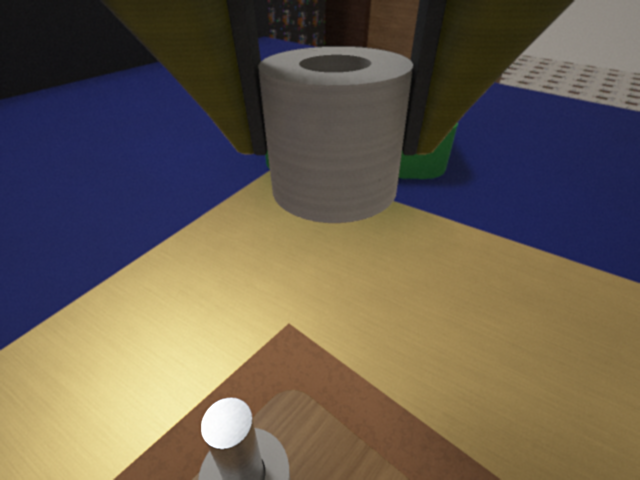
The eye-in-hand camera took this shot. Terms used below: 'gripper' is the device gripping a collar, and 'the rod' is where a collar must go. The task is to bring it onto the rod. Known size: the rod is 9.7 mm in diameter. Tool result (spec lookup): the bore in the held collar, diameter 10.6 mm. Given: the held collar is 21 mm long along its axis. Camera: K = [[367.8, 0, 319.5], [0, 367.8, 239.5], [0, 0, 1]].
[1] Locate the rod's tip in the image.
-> (227, 422)
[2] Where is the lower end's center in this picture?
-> (334, 188)
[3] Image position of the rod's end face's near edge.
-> (226, 448)
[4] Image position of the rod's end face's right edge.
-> (251, 418)
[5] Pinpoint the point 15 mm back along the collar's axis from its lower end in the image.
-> (334, 105)
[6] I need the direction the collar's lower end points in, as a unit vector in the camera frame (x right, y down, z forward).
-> [0.02, 0.78, 0.62]
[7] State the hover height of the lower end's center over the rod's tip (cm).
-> 3.9
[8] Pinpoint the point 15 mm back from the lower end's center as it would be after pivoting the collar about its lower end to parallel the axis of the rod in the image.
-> (337, 105)
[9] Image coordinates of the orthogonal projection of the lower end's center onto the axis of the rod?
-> (183, 288)
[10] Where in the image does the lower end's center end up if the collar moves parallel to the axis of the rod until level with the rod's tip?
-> (327, 321)
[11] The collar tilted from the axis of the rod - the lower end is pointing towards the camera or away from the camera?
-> towards
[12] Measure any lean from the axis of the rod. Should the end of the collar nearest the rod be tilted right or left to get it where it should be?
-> left
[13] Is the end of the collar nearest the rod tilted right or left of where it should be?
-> right
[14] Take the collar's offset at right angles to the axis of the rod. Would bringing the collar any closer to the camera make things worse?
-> No
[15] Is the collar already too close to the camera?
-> No
